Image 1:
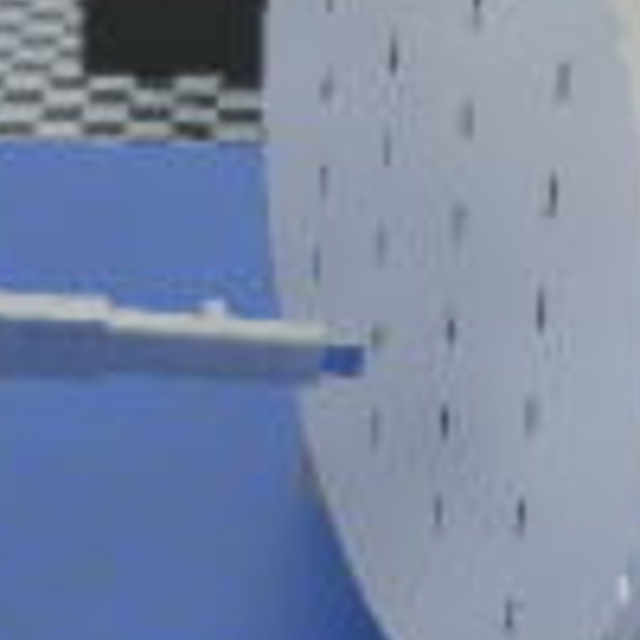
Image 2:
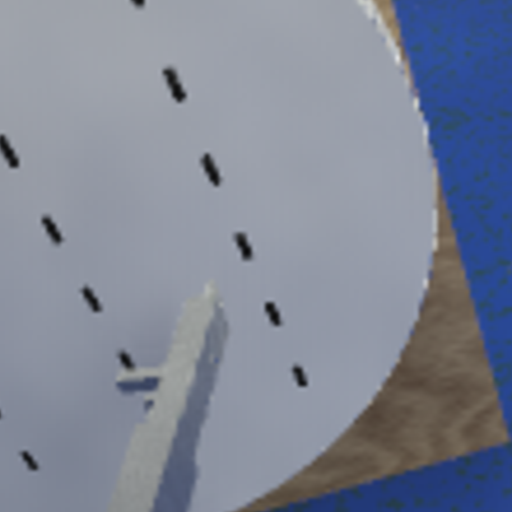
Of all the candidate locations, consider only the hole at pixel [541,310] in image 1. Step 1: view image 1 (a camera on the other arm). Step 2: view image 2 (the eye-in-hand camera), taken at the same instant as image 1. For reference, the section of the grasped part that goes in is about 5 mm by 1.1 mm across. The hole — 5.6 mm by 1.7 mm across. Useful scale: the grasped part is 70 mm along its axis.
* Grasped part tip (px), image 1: (363, 359)
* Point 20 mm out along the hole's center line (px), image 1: (387, 328)
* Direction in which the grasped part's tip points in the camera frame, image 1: [0.98, 0.05, 0.17]
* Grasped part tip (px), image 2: (215, 292)
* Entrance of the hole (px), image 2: (211, 170)
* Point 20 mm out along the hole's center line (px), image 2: (220, 248)
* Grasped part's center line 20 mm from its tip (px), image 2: (186, 386)
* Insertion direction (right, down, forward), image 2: [0.00, -0.71, 0.70]
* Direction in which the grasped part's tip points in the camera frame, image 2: [0.25, -0.69, 0.68]
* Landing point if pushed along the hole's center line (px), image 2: (206, 205)
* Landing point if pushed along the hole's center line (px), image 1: (528, 339)
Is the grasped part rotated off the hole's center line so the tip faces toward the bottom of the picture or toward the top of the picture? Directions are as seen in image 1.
Down
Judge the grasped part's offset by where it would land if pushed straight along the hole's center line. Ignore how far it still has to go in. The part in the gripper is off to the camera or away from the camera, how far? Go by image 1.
Away from the camera, 5.1 mm.
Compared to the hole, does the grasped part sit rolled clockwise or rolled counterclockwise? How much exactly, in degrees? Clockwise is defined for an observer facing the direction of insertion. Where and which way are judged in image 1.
Unclear from this view: somewhere between 35° clockwise and 0°. A closer look or another angle would help.
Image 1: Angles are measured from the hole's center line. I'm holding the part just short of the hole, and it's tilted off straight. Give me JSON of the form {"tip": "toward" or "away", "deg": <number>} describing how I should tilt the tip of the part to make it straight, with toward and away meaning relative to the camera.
{"tip": "away", "deg": 9}
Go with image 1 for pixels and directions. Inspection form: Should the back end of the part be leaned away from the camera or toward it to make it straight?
The back end should be leaned 9° toward the camera.
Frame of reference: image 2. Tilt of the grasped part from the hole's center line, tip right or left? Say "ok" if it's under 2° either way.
Right
